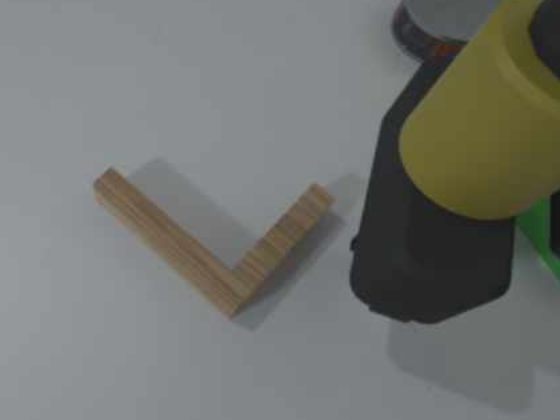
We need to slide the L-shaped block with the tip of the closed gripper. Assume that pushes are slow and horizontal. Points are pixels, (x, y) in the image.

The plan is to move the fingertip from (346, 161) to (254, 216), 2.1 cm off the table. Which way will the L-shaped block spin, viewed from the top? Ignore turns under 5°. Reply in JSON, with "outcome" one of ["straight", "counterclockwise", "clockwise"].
{"outcome": "straight"}
